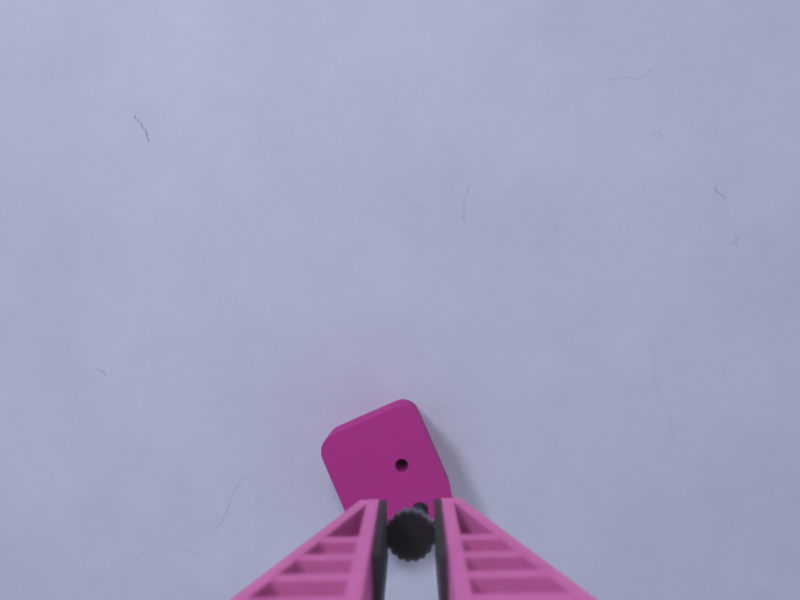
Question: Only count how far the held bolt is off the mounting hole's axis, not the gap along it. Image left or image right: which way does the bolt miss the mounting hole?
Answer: Image right

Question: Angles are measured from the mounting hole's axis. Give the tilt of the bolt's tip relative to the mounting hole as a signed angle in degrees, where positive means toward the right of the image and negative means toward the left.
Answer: +6.3°

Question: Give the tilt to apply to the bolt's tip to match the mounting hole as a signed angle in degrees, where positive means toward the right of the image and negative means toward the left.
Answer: -6.3°

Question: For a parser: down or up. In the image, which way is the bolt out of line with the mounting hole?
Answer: up

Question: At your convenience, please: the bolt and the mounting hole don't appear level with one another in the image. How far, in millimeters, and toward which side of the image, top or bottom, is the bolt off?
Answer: Toward the top, 9.5 mm

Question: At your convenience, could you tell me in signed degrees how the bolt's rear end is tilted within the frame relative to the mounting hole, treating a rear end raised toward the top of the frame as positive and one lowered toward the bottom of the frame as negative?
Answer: +2.3°
